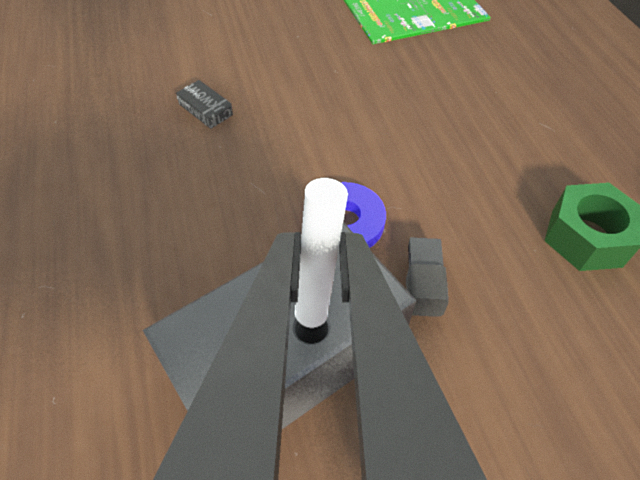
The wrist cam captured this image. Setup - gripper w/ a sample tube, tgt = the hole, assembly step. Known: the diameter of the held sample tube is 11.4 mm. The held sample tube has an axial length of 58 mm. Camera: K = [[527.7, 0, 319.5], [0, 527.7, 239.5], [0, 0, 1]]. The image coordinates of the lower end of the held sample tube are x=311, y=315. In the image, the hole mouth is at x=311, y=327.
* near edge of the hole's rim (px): x=312, y=343
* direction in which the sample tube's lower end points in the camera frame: [-0.08, 0.68, 0.73]
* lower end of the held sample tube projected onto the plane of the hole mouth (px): x=311, y=330
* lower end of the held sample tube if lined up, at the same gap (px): x=311, y=311
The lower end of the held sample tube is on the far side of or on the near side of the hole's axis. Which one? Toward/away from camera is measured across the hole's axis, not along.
near side
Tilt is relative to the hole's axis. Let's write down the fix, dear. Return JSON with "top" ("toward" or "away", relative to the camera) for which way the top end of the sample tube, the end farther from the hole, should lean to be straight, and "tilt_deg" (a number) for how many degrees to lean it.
{"top": "toward", "tilt_deg": 7}
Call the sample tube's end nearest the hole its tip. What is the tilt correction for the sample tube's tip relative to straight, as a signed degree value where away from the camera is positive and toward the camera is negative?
+7°
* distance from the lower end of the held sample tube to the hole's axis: 0.12 cm
